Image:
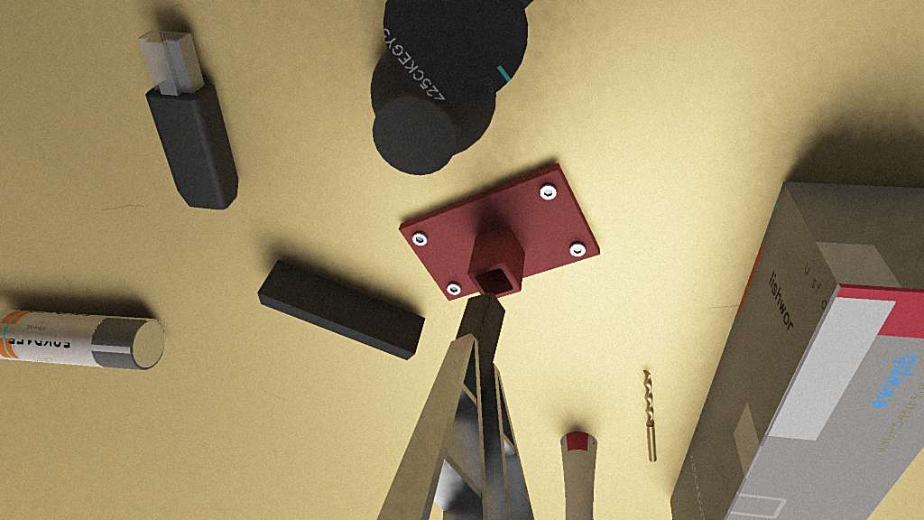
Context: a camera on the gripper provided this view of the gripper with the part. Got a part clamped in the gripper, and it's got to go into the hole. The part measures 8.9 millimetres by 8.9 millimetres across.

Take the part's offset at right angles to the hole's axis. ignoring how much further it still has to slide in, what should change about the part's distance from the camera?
make it closer

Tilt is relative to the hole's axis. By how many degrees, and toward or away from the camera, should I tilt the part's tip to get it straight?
3 degrees, away from the camera.

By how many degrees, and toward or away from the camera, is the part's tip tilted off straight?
3 degrees, toward the camera.
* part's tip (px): (486, 305)
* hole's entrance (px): (494, 282)
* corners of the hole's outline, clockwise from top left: (473, 276), (501, 267), (514, 289), (487, 297)
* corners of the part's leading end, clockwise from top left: (466, 298), (492, 291), (506, 312), (481, 318)
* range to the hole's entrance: 17.6 cm
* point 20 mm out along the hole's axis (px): (486, 330)

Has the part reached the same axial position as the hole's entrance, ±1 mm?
no
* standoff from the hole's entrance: 6.8 mm
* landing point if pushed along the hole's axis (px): (489, 290)
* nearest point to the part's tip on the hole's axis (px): (491, 297)
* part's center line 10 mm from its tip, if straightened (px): (482, 329)
